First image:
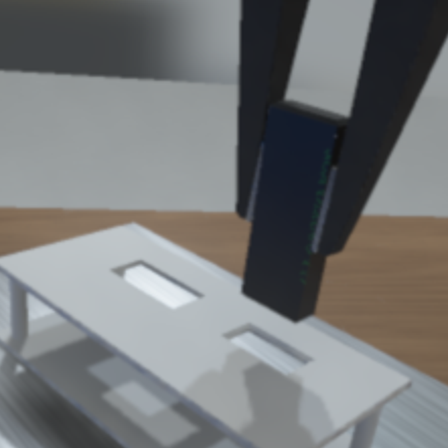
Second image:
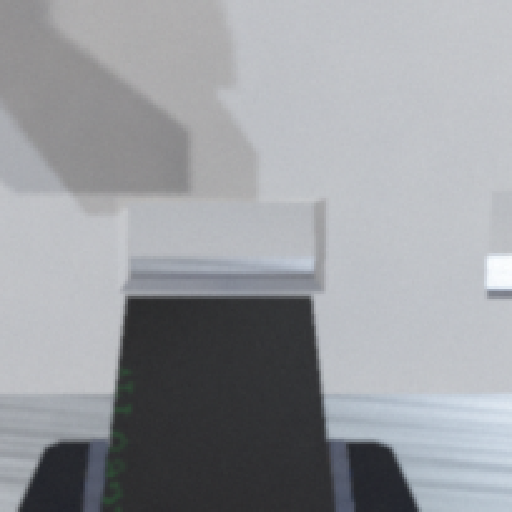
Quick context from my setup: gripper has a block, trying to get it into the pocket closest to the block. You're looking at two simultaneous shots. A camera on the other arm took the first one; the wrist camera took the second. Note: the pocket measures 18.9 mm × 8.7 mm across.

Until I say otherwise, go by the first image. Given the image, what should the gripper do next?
It's lined up and straight, so guide it straight in.
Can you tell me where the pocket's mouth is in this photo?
[267, 347]
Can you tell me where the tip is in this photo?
[276, 307]
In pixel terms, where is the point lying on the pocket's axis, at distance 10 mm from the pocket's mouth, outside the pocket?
[273, 311]
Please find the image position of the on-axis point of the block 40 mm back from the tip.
[307, 138]
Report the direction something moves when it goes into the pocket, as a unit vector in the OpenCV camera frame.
[-0.10, 0.87, 0.48]
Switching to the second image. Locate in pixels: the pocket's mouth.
[221, 245]
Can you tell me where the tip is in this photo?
[219, 319]
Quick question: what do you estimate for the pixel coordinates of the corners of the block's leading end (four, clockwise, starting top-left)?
[137, 297], [300, 297], [299, 341], [138, 341]
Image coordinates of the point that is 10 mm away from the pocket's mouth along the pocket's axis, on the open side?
[222, 309]
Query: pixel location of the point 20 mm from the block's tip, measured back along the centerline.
[218, 487]
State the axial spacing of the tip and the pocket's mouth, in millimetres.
11 mm
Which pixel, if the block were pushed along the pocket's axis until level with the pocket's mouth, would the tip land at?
[219, 248]
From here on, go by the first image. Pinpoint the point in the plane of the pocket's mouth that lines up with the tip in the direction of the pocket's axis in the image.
[268, 347]
